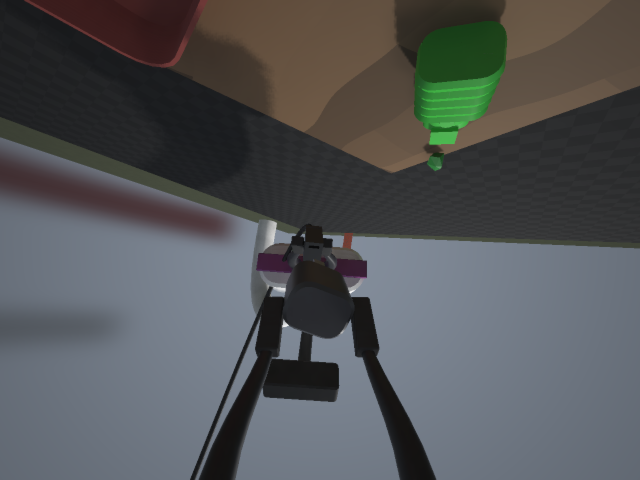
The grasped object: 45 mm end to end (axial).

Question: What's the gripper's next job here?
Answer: Tilt the grasped object's tail end 2.2° left and 15.9° farther from the camera, pivoting on its tip. Twist it 17.3° counterclockwise, as seen from its tail end. Shift the grasped object 0.6 mm left and 2.9 mm farther from the camera. Then slide it straight in.
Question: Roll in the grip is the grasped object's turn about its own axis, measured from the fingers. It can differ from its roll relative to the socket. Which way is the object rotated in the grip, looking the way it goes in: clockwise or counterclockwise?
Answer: clockwise
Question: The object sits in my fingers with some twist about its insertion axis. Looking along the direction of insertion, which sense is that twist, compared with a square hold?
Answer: Clockwise
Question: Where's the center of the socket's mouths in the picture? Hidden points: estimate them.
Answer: (312, 255)
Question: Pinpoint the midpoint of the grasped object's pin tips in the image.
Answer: (313, 270)
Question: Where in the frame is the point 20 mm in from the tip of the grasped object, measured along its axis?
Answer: (315, 286)
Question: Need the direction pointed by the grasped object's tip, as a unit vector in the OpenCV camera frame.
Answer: [-0.07, -0.26, 0.96]
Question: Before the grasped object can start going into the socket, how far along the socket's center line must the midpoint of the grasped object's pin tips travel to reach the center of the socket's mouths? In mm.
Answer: 20.0 mm
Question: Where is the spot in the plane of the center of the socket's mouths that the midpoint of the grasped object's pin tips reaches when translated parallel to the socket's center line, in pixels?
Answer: (313, 251)
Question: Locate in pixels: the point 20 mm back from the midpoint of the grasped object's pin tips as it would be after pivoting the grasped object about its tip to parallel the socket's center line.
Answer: (314, 295)
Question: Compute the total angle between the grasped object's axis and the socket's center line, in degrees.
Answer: 16.1
